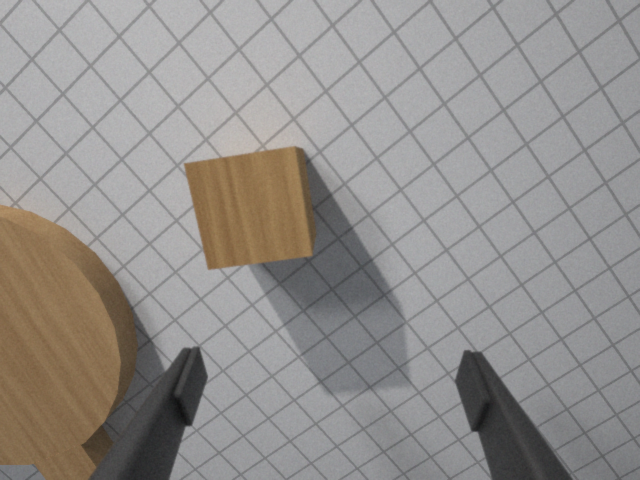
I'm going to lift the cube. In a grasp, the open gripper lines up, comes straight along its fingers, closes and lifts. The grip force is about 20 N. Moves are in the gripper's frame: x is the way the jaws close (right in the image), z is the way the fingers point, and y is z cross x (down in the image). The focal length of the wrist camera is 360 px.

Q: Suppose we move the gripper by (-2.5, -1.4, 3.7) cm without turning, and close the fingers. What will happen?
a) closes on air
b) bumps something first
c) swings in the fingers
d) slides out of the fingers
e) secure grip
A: e

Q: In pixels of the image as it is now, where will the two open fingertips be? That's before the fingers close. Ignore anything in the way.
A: (157, 245) and (361, 246)
